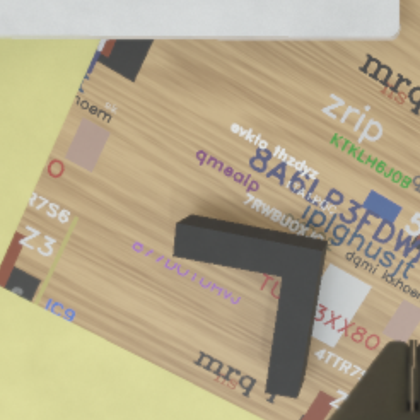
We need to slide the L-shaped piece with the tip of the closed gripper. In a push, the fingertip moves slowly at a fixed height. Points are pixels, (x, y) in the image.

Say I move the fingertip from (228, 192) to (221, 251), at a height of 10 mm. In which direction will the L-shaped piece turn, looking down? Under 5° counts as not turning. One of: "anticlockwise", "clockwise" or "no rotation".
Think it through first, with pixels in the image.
In the image, it goes mostly down.
The center of mass is at (273, 289).
The push's line passes left of the center of mass.
Pushing down, left of the center of mass, turns it counterclockwise.
Answer: anticlockwise
